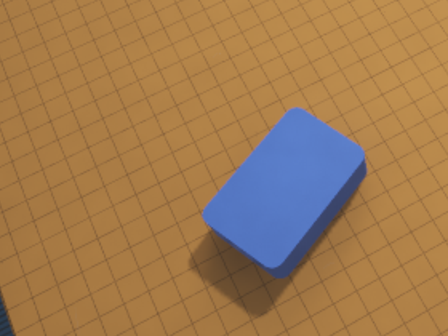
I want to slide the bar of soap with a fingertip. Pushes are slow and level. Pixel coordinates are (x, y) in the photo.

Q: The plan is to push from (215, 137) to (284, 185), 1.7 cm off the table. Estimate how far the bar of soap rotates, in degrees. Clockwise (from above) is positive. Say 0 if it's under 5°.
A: 0
